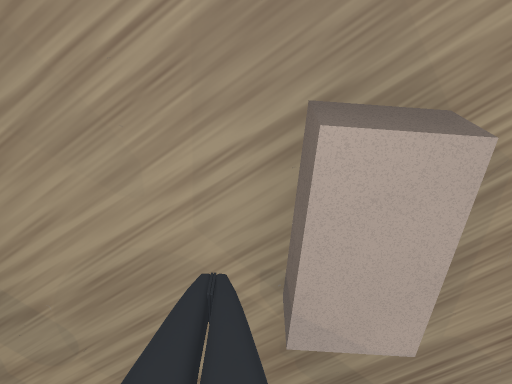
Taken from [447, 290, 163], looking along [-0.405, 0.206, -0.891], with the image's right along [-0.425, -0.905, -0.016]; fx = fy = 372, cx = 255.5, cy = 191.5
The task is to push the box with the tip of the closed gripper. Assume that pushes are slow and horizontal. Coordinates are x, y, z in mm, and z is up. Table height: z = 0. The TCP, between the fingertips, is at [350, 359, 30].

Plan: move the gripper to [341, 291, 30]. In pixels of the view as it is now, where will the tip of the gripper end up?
[362, 252]

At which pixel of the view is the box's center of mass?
[364, 235]

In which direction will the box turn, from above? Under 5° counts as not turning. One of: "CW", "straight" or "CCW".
straight

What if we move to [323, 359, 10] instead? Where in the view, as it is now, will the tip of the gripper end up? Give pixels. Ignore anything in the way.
[242, 297]

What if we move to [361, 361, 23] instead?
[200, 261]

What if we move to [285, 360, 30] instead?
[271, 374]

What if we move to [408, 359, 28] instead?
[148, 183]

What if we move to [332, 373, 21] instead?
[209, 308]

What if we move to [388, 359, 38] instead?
[168, 234]

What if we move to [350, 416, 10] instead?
[126, 295]
